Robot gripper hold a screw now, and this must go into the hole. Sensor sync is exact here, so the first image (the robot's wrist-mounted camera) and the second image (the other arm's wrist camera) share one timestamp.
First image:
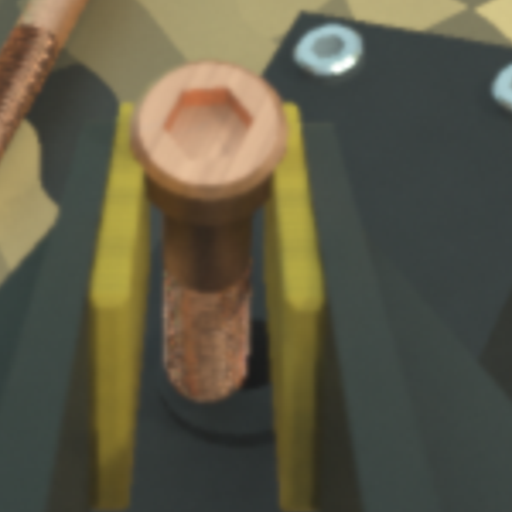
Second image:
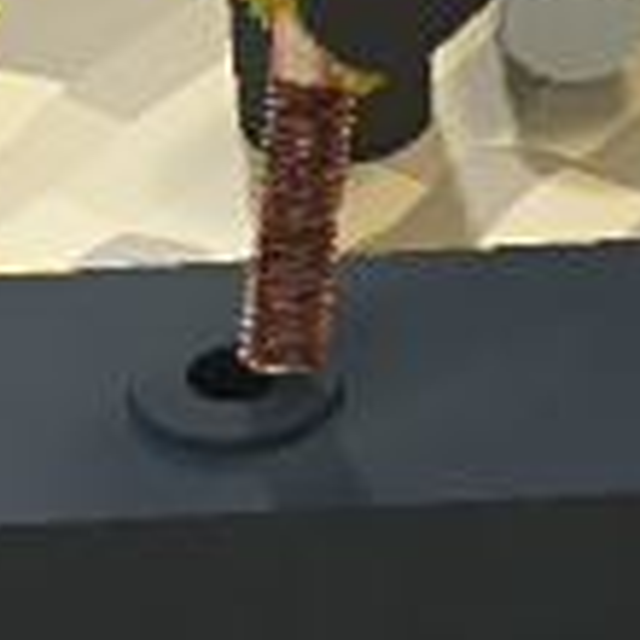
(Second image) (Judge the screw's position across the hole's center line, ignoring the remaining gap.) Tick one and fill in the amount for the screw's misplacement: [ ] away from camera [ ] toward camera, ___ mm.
Toward camera, 2 mm
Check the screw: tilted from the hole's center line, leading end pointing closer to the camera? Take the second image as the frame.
Yes
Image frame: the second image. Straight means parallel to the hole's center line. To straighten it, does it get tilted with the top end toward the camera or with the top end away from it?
Top toward
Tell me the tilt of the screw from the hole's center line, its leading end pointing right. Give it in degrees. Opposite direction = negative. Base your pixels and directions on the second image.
-11
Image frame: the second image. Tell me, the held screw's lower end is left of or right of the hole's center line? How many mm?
3 mm right
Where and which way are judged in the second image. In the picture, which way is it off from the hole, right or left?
right
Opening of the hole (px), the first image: [249, 354]
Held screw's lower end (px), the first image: [206, 366]
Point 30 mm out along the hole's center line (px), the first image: [162, 72]
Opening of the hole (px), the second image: [235, 373]
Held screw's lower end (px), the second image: [281, 362]
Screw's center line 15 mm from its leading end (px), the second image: [305, 148]
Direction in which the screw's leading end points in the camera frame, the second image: [-0.10, 0.96, 0.25]
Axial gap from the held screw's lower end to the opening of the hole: 2 mm
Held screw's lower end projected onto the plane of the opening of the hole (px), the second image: [283, 385]
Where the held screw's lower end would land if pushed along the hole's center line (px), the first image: [211, 382]
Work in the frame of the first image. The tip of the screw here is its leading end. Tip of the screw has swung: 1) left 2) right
1
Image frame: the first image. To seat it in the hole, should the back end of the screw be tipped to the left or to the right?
left
